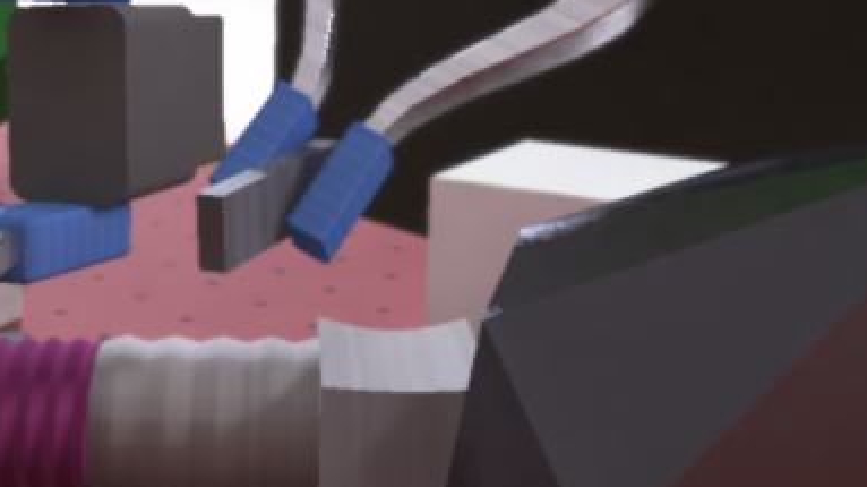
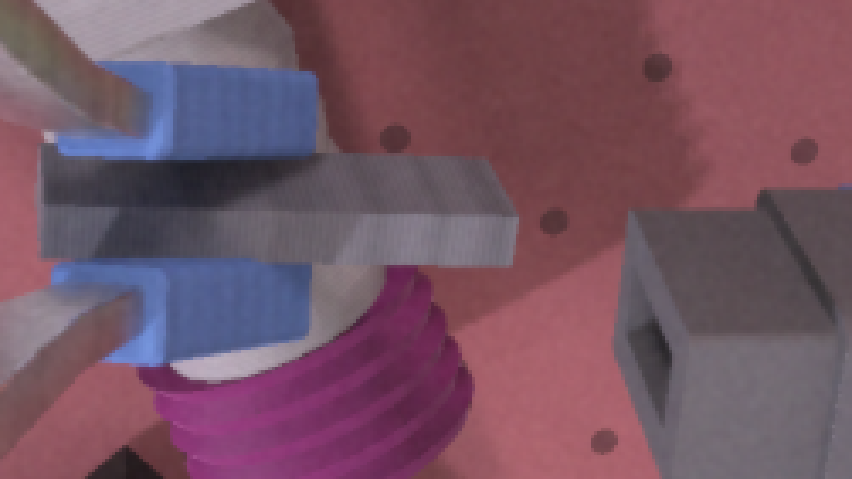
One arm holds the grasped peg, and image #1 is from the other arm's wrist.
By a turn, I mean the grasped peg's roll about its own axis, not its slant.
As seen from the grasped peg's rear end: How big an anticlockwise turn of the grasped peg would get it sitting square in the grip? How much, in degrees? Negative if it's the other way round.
23

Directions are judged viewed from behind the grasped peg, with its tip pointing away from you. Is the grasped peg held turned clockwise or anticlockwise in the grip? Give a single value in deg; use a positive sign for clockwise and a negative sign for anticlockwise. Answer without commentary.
23

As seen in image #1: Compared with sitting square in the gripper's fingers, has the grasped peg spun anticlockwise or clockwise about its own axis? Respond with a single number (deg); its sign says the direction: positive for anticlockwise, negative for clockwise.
23

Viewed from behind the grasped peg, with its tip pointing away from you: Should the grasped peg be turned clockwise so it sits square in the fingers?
no
